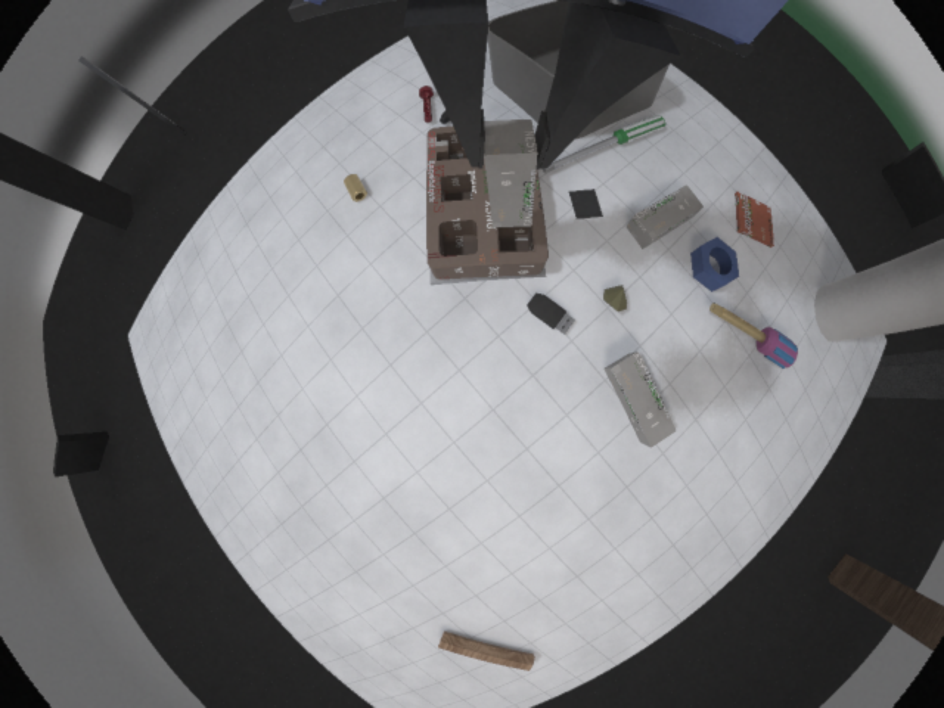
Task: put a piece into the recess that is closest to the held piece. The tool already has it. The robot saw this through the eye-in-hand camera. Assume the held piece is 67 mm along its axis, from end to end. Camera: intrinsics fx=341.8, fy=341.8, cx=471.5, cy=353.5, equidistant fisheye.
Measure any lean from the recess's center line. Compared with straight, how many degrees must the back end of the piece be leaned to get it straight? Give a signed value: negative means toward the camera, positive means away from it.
-4°

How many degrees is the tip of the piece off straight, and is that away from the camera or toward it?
4°, toward the camera

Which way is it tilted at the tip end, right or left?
right

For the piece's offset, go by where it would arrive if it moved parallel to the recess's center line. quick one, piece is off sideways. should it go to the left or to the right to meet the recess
to the right

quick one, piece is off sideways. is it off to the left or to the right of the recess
to the left

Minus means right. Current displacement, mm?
5.7 mm
